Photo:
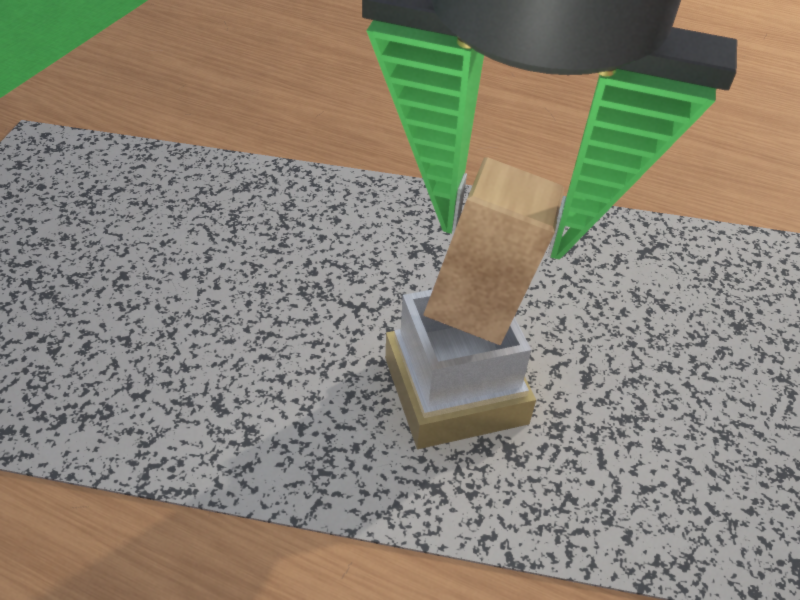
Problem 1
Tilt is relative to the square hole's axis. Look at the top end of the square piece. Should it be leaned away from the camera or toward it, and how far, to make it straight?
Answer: Toward the camera, 7 degrees
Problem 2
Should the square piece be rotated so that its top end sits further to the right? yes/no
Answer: no
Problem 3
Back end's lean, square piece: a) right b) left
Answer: a
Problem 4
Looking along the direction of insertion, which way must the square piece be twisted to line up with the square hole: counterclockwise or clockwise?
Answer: counterclockwise
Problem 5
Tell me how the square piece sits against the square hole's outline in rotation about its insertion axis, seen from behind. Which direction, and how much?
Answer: Clockwise, 33 degrees
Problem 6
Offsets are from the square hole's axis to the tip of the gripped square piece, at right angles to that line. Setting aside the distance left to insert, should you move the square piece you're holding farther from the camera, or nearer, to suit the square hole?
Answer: Farther
